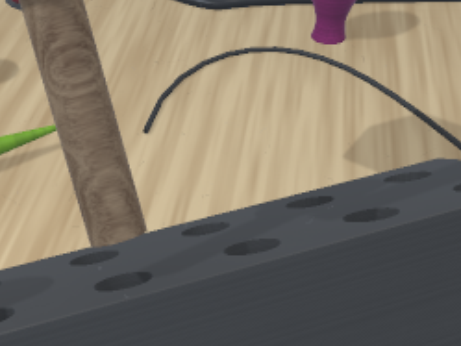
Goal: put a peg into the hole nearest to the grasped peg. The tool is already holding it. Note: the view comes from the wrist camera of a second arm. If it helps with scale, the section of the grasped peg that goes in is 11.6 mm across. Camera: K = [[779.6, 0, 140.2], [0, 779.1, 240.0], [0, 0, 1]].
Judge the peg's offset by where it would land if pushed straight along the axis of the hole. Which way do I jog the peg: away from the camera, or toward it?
away
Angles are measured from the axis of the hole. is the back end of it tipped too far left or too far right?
left
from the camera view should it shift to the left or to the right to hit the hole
to the left
